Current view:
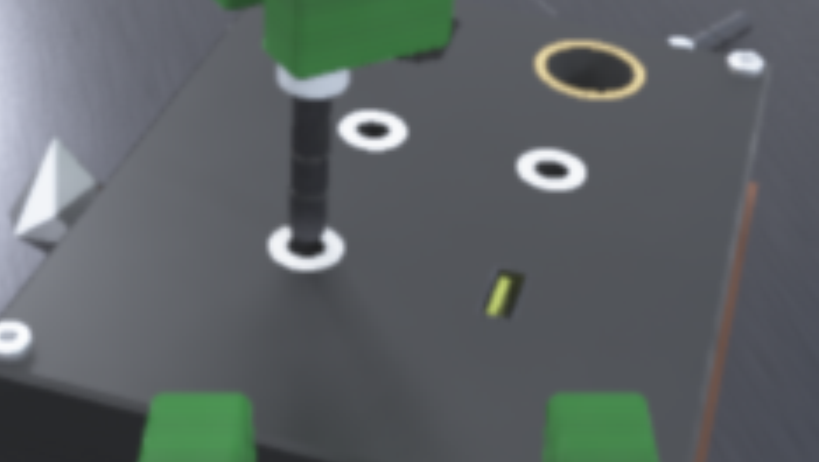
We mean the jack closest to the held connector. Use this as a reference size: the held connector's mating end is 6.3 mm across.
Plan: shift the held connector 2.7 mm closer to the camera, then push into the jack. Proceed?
Yes. It's already straight, so go ahead.

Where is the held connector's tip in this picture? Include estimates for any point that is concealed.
(306, 234)

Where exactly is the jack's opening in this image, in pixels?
(306, 246)

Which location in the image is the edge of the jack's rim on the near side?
(305, 259)

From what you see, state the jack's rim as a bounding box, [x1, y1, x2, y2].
[285, 234, 327, 259]

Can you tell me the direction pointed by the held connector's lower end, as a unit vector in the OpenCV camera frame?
[-0.07, 0.74, 0.67]

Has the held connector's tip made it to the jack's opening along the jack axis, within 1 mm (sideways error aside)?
yes

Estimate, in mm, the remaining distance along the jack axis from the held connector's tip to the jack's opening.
0.5 mm

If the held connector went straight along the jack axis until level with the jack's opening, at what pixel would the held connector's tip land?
(306, 236)

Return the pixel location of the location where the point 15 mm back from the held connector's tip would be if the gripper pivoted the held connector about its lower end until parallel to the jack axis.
(309, 160)
